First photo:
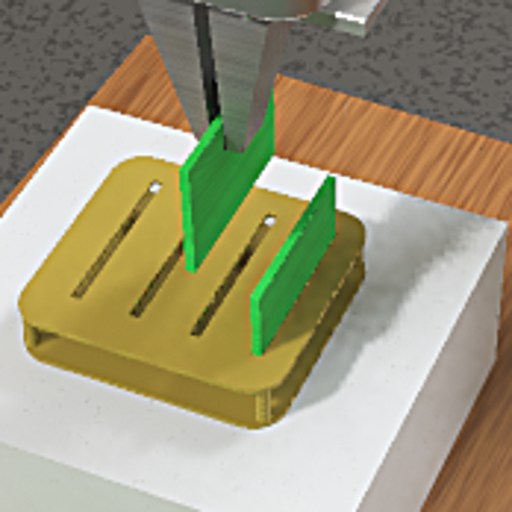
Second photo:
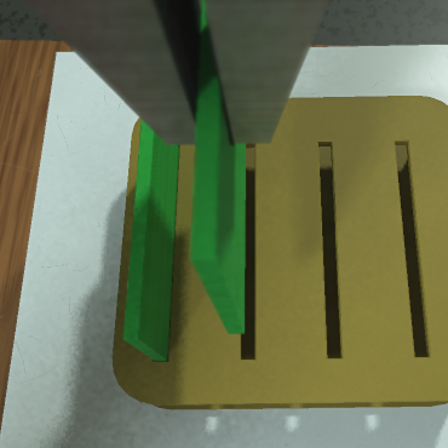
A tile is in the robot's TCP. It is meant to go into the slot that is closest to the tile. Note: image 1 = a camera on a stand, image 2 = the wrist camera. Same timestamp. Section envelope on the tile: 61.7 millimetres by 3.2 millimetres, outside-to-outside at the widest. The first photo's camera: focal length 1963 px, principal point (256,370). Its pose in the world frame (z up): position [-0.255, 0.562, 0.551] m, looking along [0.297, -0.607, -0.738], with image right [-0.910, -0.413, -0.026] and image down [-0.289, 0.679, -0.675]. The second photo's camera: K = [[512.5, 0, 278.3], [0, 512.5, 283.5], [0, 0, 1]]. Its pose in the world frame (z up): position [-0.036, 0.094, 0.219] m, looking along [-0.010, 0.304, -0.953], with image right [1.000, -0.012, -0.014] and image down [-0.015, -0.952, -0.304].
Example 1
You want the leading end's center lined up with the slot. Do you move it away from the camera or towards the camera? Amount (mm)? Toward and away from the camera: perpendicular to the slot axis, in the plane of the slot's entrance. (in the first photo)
Away, 0.2 mm
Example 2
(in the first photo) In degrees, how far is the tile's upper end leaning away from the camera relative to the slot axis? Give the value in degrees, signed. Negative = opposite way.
0
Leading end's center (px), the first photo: (232,210)
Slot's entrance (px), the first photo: (235,272)
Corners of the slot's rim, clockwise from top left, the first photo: (268,212), (277,215), (199,336), (189,333)
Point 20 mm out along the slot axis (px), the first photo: (232,229)
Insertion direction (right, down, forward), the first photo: [0.03, 0.67, 0.74]
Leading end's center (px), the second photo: (238,194)
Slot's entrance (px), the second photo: (248,244)
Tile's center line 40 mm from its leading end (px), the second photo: (213,61)
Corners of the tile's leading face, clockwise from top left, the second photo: (232,76), (246,75), (244,334), (228,334)
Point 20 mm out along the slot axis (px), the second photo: (241,211)
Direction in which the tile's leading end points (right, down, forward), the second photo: [0.01, 0.30, 0.95]
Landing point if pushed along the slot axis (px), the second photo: (247,243)
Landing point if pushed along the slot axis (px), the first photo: (235,273)
